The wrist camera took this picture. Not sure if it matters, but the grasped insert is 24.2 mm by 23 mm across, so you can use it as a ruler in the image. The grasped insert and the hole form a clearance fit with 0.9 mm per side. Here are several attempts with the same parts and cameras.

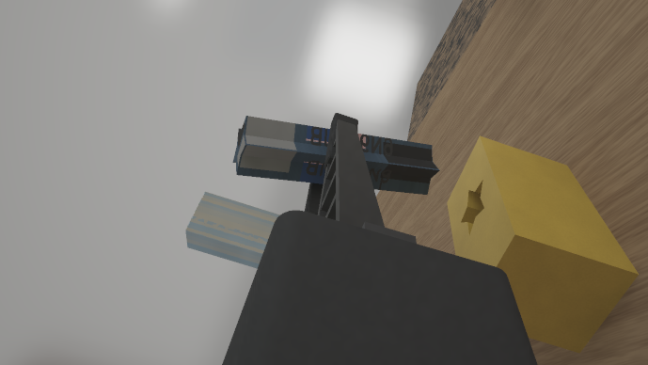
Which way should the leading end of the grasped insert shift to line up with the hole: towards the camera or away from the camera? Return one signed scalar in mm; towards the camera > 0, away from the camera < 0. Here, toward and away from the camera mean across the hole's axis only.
2.4
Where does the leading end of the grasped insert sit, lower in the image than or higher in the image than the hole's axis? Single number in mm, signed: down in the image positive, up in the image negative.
-10.2
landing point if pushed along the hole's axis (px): [476, 186]

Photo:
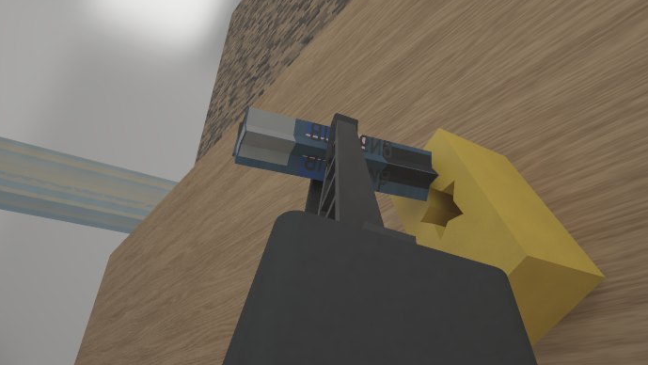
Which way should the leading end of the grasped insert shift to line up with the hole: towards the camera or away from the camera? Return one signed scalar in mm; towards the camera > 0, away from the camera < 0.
14.8
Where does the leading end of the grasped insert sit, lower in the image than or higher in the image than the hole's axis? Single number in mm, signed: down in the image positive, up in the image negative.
-11.5
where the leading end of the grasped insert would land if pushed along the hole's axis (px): [428, 178]

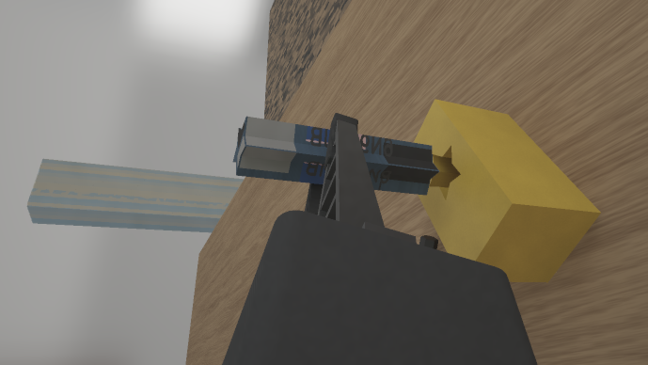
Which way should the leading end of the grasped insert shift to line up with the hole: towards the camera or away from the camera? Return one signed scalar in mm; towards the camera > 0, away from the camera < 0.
0.0
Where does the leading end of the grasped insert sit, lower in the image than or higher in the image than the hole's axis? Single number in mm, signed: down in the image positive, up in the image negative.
0.0
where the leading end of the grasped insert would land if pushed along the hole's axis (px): [443, 172]

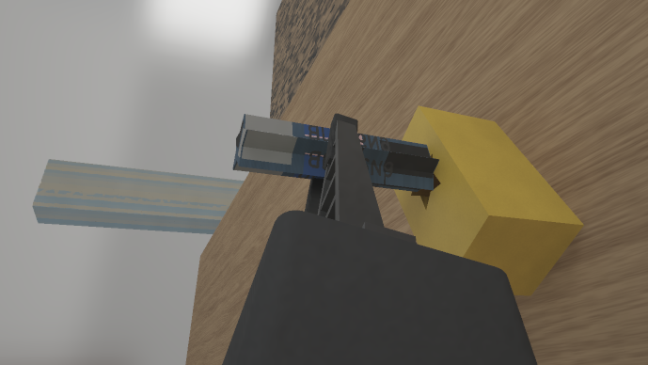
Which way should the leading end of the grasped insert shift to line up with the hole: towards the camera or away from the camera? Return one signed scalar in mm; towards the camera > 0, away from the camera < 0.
-0.8
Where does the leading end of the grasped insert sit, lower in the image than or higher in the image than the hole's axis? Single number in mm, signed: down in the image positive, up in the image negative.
-5.3
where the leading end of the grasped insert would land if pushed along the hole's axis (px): [426, 170]

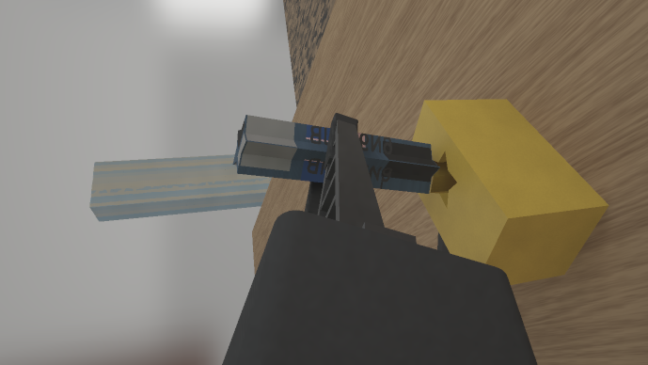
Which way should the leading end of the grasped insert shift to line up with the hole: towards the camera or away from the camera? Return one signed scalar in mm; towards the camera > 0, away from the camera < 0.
5.2
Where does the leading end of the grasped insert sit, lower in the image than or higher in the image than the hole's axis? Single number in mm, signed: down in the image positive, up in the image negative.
-5.1
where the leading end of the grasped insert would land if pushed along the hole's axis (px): [435, 168]

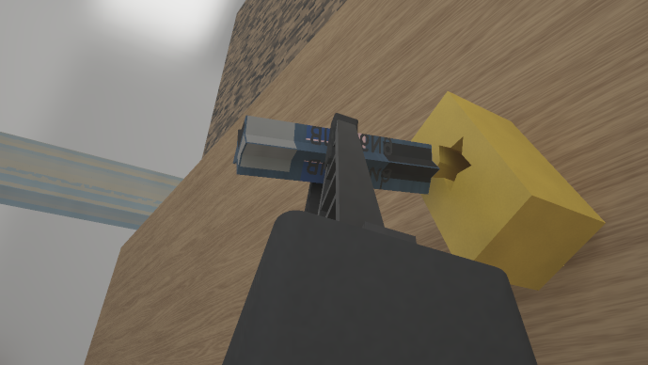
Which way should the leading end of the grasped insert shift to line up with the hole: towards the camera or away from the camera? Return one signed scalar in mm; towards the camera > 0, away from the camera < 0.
7.5
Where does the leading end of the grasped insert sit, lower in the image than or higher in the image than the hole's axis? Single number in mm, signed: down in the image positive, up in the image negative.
7.2
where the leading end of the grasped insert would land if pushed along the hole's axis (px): [436, 173]

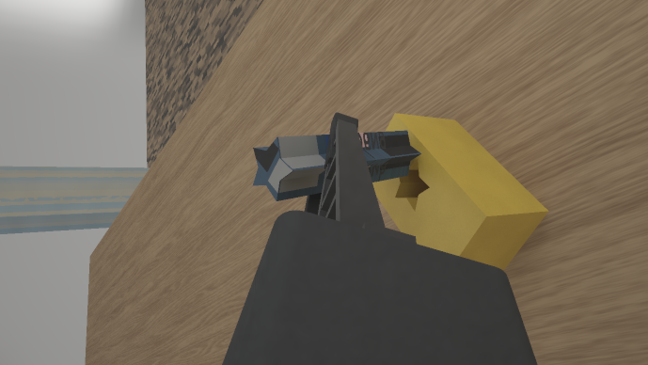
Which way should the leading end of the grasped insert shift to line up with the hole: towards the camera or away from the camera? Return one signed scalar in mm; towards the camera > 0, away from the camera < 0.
2.0
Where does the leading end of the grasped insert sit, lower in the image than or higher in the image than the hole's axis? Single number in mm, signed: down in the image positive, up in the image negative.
-16.8
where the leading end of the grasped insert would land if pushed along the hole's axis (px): [407, 152]

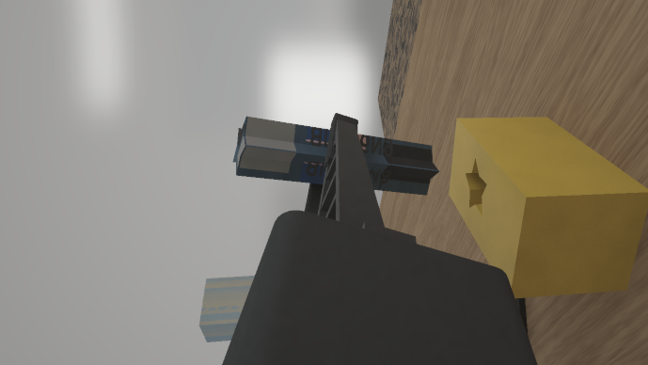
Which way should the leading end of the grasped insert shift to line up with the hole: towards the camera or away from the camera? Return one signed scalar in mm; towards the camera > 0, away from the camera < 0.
8.2
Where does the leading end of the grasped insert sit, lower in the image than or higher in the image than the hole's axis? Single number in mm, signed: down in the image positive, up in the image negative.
-9.5
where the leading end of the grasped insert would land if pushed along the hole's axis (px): [468, 168]
